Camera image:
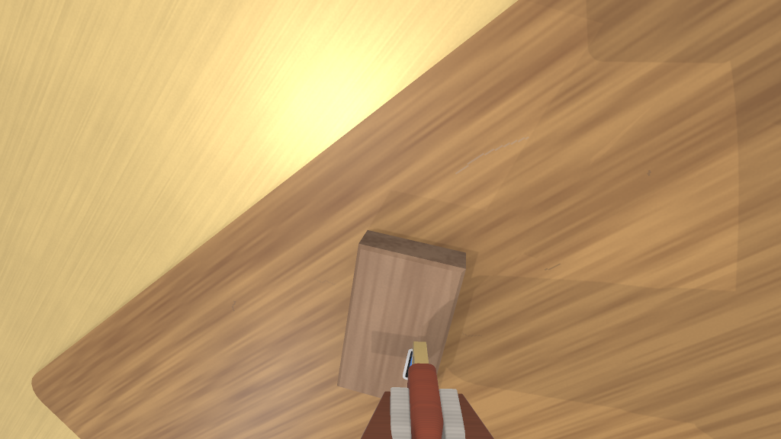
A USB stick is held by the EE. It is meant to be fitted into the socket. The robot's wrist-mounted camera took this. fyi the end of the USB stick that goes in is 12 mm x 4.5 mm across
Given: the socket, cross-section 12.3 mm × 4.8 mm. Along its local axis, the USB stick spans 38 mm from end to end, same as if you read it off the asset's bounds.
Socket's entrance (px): x=414, y=365
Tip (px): x=418, y=355
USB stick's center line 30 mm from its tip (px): x=425, y=430
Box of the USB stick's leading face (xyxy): [411, 341, 426, 368]
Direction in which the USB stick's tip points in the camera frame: [0.01, -0.37, 0.93]
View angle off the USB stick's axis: 41°
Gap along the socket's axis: 3 mm
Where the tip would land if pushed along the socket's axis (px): x=419, y=350
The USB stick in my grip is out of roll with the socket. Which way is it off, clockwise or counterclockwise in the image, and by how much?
Counterclockwise, by 8°.
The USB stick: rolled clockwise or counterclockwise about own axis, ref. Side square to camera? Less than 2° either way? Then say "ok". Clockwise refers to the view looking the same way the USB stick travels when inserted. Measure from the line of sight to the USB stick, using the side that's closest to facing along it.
Clockwise
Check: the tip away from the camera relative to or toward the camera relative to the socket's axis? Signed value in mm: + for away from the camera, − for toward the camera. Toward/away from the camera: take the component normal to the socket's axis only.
-7
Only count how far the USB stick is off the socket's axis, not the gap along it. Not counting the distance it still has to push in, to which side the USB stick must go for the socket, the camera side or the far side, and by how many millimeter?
To the far side, 7 mm.
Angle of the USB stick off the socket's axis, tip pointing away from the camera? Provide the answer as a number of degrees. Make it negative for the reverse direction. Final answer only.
-1
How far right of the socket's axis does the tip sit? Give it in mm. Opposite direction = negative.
1
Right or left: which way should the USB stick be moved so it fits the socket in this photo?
left
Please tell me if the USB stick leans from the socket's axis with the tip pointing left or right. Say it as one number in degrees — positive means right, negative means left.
-10
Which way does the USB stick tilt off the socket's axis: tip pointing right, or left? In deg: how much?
Left, 10°
